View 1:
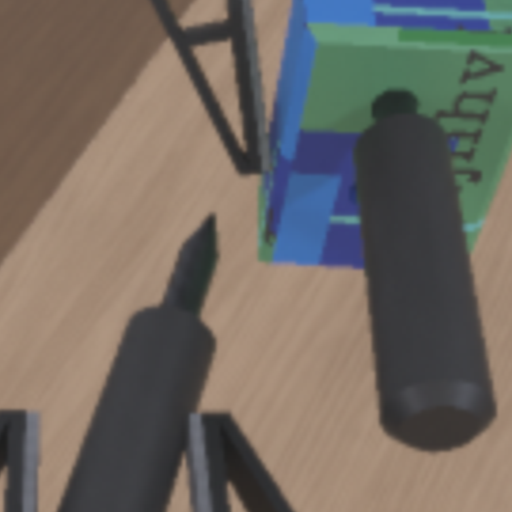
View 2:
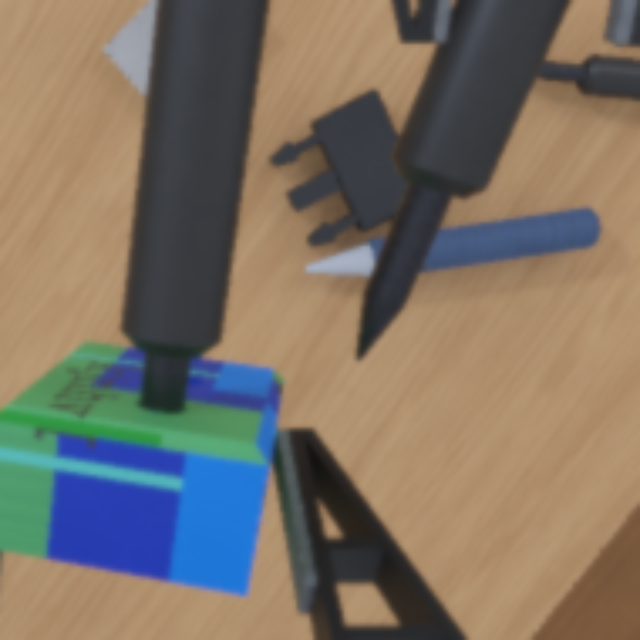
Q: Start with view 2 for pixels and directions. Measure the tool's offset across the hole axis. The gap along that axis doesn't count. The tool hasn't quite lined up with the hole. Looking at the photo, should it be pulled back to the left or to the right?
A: It should be pulled back to the left.
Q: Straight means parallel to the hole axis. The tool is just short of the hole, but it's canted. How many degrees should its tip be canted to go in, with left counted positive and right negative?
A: -12°
